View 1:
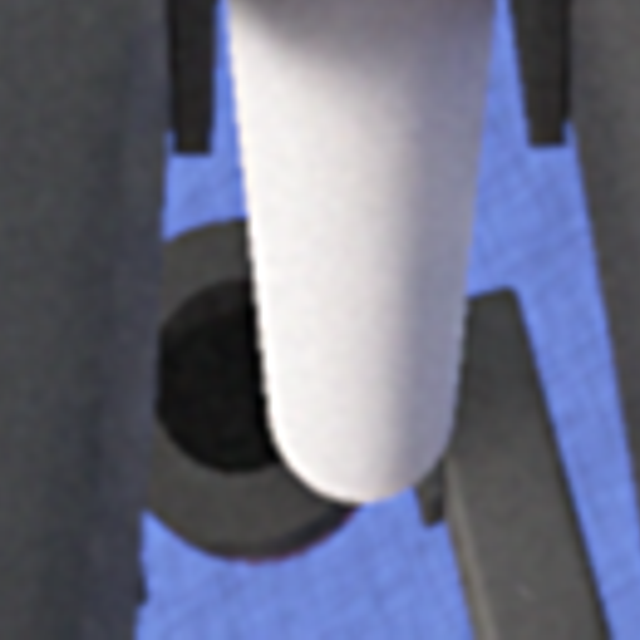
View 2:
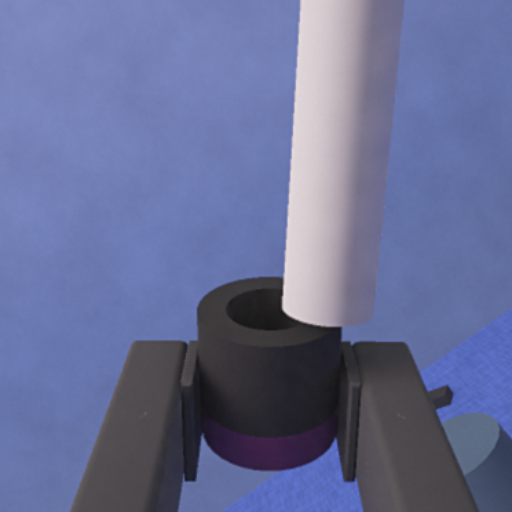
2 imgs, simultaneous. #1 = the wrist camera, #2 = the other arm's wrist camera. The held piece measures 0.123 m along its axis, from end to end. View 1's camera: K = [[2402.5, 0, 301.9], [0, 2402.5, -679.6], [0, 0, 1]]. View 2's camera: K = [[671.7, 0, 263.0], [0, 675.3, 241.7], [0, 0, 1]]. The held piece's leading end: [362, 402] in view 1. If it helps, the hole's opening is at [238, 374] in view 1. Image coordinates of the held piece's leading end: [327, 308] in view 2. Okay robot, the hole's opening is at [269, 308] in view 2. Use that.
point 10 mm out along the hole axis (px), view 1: [230, 356]
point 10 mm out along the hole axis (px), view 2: [270, 254]
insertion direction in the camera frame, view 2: [0.00, 0.92, 0.38]
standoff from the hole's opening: 2.4 mm
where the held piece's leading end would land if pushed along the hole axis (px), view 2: [327, 321]
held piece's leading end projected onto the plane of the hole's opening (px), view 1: [362, 406]
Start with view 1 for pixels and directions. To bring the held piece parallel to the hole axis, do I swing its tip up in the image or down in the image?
up
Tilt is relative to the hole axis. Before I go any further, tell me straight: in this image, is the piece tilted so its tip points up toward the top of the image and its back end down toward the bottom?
No
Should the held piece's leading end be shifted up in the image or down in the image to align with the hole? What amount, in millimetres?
up, 2.4 mm
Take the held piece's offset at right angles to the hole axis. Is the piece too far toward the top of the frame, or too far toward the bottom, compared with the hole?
Too far toward the bottom
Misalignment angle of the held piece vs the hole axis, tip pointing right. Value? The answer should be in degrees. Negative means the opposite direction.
-1.2
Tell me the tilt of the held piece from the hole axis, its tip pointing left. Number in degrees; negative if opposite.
1.2
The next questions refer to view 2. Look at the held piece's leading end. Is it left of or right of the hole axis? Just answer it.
right
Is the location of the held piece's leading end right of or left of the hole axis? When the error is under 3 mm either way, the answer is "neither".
right
